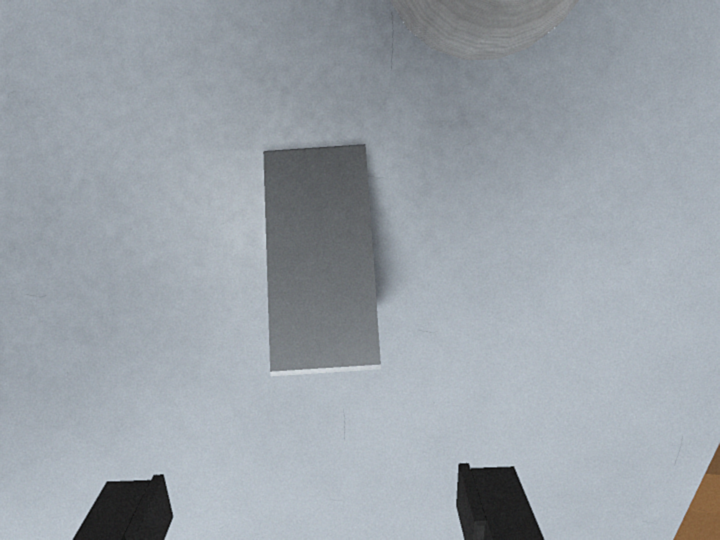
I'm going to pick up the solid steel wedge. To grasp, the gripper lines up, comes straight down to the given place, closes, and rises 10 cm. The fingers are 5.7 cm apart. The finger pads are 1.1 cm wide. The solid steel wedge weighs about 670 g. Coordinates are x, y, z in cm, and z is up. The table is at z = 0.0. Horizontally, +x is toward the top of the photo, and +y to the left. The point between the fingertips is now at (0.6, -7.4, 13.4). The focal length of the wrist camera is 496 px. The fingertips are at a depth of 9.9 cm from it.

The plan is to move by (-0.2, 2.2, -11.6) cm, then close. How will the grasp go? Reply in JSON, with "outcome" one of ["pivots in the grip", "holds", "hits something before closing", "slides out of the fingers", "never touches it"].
{"outcome": "hits something before closing"}

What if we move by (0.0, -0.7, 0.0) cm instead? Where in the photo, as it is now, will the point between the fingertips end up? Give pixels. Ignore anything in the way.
(347, 488)

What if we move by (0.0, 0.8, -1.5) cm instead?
(282, 436)

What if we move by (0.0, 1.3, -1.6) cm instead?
(259, 435)

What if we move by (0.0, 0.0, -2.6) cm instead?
(320, 407)

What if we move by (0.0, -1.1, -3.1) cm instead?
(365, 393)

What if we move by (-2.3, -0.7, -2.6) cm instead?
(349, 477)
